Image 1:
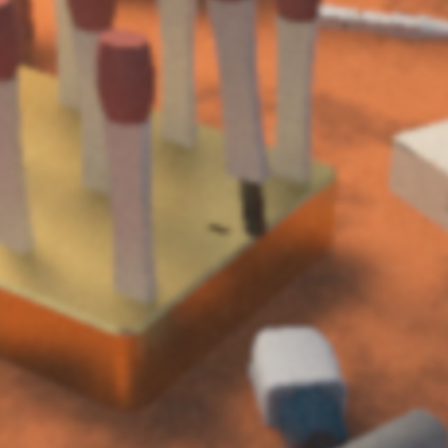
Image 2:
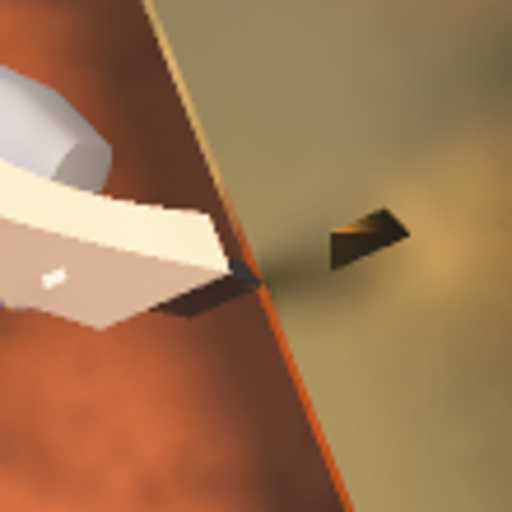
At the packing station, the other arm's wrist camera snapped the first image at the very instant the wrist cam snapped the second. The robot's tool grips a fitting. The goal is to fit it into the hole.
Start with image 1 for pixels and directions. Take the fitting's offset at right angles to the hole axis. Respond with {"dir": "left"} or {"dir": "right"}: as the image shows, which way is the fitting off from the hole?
{"dir": "right"}
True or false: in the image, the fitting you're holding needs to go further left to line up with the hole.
True
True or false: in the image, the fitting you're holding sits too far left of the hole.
False
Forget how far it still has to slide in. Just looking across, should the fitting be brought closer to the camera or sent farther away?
farther away
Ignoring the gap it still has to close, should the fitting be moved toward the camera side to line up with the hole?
No
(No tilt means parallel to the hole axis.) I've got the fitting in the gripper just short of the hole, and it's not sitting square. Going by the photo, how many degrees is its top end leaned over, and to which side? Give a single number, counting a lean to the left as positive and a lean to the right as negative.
5.7°
